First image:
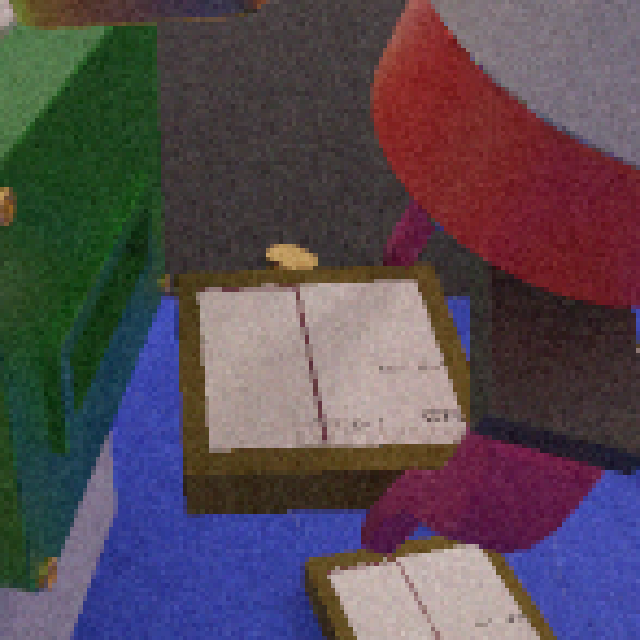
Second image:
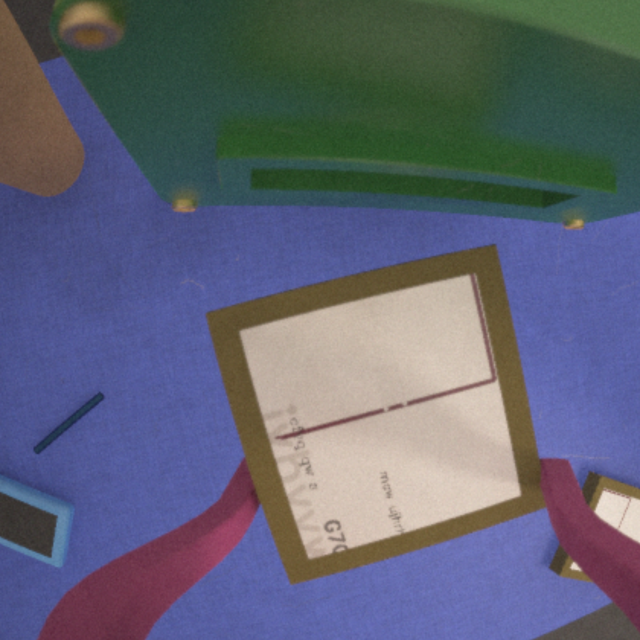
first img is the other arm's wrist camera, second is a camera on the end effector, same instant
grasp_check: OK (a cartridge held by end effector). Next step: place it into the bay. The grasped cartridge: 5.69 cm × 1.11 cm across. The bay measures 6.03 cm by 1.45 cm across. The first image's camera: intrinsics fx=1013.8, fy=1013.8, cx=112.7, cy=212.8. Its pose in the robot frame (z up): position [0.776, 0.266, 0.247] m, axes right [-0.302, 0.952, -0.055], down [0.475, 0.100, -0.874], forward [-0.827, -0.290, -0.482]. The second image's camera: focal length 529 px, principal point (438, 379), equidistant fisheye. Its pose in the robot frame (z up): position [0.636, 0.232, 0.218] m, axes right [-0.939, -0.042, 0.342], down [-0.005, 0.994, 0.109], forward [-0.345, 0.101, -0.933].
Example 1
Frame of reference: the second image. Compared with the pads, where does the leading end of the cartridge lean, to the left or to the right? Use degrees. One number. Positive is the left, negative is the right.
13
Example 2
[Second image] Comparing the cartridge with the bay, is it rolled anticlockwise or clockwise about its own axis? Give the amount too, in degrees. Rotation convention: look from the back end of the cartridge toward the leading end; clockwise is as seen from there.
7 degrees anticlockwise
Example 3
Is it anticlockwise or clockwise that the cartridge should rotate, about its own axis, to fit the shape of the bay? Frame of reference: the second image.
clockwise
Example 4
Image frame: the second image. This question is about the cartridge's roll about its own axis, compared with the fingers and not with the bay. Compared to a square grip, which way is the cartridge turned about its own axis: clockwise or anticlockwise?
clockwise
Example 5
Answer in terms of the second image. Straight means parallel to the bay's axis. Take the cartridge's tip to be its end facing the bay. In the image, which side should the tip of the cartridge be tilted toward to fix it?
Right
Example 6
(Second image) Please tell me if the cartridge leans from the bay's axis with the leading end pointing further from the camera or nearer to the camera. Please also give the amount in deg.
3 degrees nearer
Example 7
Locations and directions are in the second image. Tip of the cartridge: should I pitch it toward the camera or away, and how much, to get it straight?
Away, 3°
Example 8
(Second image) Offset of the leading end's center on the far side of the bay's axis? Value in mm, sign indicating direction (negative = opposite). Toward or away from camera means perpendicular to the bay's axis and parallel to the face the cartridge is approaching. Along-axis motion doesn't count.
8.9
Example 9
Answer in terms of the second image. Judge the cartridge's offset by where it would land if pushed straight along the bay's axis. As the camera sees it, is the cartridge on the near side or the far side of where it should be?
the far side
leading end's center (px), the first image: (179, 382)
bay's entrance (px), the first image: (114, 299)
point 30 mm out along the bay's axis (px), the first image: (257, 314)
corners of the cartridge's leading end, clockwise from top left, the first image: (174, 273), (176, 311), (184, 515), (182, 475)
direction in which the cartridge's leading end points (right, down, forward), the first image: [-1.00, 0.04, 0.06]
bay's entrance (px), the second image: (419, 186)
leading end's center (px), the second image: (351, 275)
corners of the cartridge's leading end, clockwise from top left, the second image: (204, 312), (496, 243), (478, 249), (215, 312)
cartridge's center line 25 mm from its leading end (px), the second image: (380, 398)
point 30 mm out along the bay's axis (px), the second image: (419, 351)
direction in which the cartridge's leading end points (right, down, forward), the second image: [-0.22, -0.96, -0.18]
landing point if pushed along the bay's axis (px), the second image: (352, 197)
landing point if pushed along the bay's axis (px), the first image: (105, 373)
